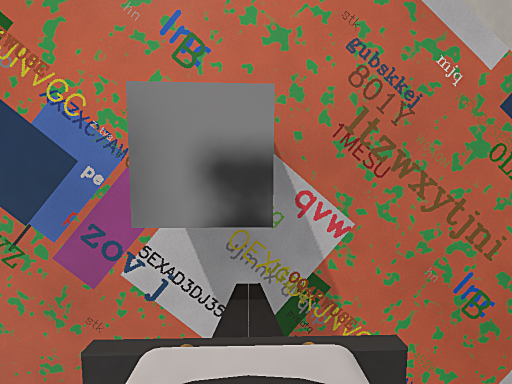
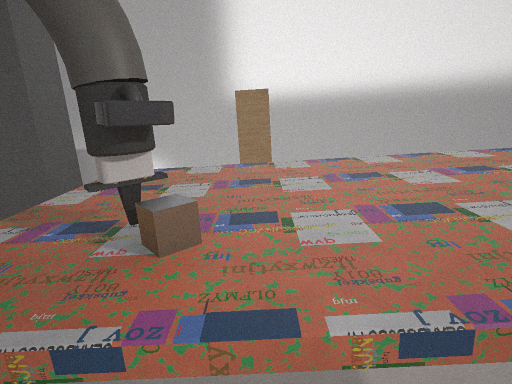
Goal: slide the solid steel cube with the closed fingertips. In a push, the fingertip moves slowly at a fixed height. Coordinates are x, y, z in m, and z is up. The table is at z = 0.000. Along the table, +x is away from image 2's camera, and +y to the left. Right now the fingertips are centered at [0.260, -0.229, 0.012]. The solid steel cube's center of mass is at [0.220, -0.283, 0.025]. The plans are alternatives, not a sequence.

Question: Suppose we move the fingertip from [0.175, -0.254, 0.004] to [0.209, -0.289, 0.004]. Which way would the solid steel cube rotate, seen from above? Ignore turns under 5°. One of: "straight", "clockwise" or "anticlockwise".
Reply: anticlockwise

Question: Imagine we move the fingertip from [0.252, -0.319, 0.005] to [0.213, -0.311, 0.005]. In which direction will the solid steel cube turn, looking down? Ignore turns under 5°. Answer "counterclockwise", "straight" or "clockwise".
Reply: clockwise

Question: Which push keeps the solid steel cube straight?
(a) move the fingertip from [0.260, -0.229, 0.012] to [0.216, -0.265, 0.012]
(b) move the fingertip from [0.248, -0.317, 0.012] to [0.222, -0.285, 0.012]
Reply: (b)

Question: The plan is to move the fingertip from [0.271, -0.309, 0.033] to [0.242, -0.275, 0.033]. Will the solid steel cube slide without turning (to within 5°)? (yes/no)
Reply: no

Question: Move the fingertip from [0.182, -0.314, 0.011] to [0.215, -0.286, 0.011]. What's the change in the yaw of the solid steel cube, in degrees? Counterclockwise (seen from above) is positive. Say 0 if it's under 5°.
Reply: 0

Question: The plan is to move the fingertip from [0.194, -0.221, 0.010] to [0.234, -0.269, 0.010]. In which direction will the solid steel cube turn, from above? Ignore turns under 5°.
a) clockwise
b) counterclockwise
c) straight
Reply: a

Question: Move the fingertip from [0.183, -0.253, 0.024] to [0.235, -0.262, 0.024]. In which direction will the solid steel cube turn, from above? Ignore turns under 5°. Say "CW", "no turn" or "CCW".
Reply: CW

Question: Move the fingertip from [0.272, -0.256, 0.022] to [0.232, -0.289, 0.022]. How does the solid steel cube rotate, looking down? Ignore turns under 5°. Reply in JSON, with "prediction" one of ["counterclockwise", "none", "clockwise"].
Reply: {"prediction": "clockwise"}

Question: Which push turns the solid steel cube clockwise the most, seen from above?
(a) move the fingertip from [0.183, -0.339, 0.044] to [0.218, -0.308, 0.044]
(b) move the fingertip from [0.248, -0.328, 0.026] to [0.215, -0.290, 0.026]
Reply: (b)
